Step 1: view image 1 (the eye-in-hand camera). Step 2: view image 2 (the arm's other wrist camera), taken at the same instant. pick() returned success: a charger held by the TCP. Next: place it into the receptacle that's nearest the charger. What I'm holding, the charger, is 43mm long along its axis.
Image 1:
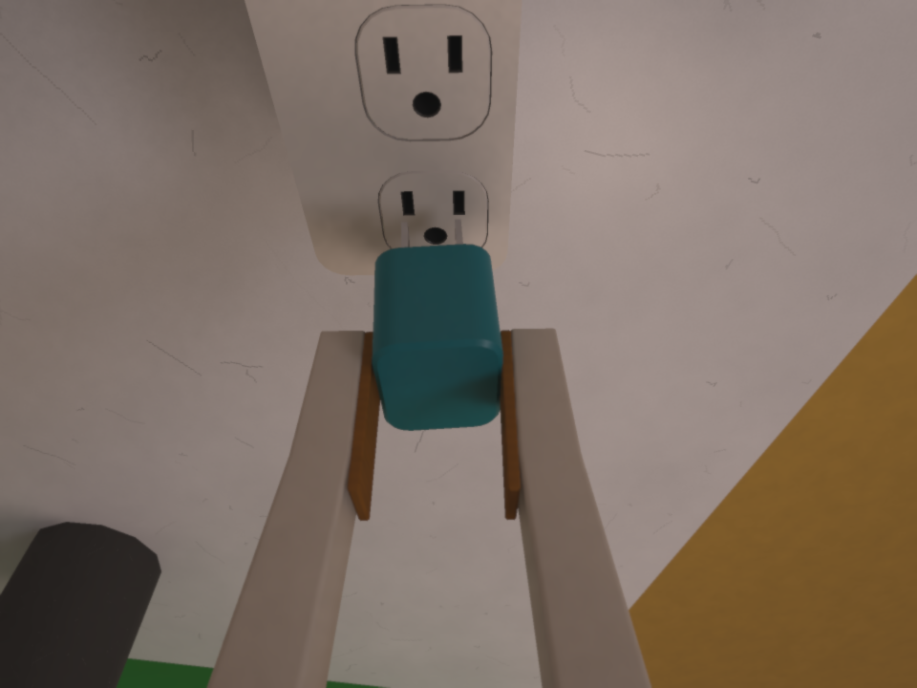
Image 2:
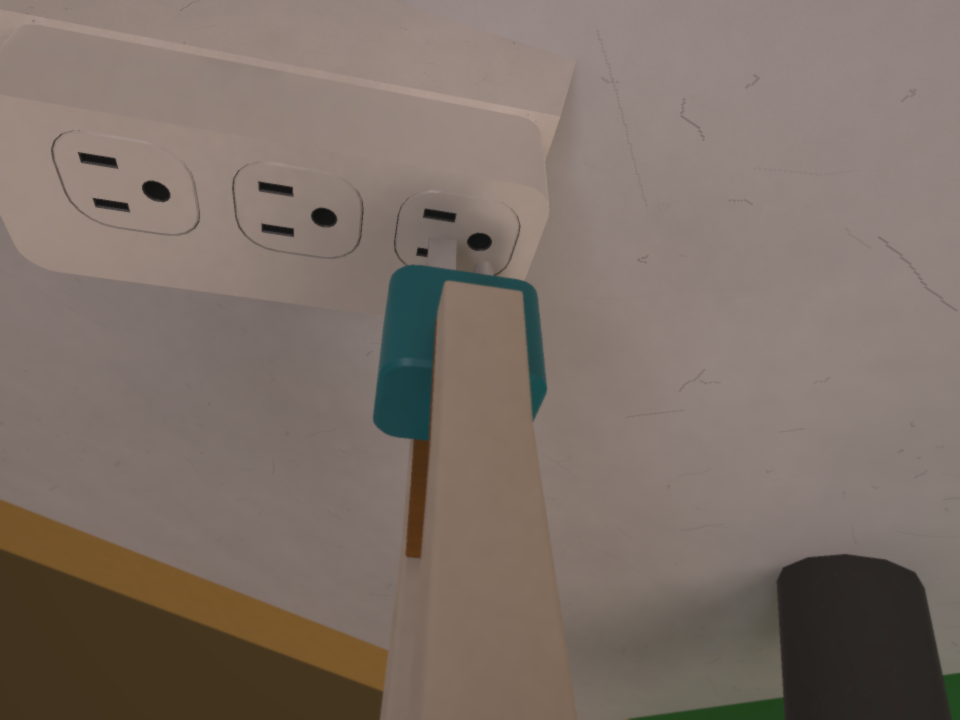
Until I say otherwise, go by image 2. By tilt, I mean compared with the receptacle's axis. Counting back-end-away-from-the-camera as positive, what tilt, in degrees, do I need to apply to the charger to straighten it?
3 degrees

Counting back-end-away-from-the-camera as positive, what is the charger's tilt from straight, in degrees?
-3 degrees

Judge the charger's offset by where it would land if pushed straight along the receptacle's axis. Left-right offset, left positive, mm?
-0.9 mm
